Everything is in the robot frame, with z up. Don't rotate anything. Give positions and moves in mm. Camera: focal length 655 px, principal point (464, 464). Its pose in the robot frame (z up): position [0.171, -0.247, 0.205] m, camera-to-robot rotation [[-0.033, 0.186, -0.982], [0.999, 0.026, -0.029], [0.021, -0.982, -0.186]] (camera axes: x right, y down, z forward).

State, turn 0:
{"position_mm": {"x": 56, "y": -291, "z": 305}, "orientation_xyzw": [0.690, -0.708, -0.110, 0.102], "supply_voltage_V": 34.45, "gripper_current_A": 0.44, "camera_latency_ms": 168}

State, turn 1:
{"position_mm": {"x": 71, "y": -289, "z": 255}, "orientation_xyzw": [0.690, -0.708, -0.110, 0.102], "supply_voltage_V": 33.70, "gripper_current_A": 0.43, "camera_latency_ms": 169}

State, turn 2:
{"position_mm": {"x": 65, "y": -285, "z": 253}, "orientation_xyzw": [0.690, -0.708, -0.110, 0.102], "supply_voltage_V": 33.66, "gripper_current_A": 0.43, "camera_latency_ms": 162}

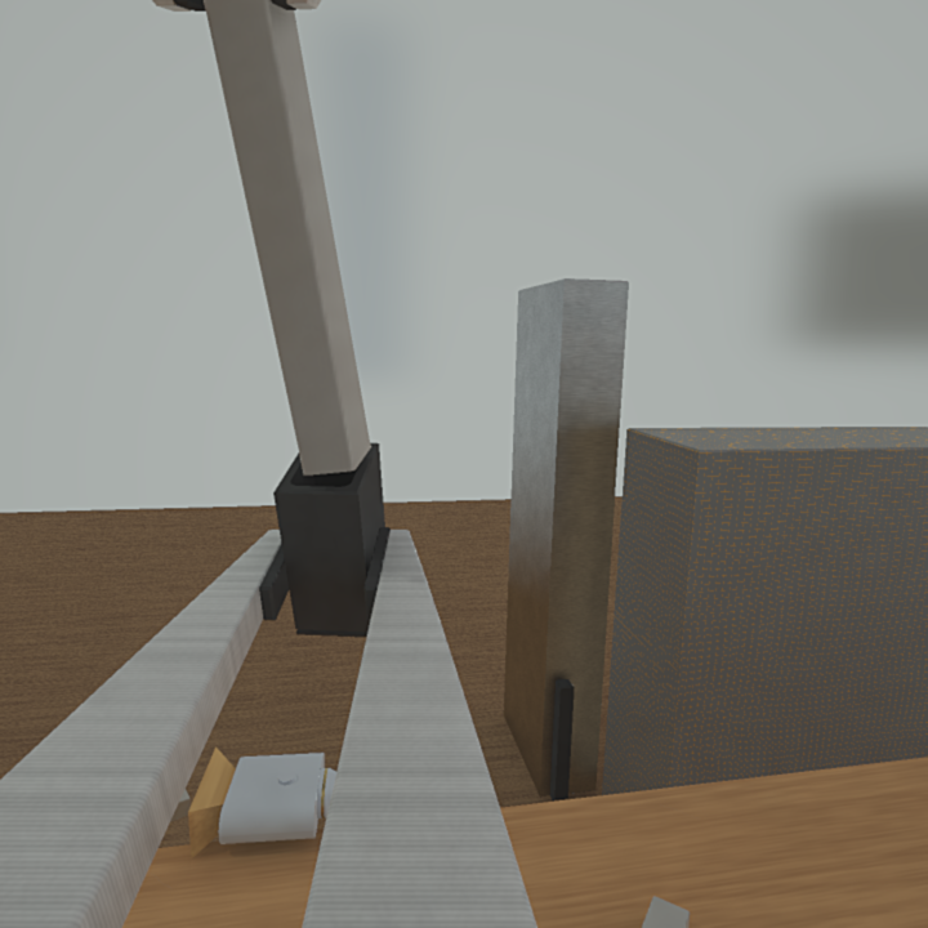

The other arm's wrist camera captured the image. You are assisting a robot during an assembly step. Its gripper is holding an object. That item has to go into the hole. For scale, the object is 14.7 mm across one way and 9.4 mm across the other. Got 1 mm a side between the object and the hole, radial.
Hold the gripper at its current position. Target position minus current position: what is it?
{"x": 0, "y": 0, "z": 0}
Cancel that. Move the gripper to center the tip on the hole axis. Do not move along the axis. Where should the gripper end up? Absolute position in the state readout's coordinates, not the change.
{"x": 61, "y": -288, "z": 254}
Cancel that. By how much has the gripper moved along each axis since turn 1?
{"x": -6, "y": 4, "z": -2}
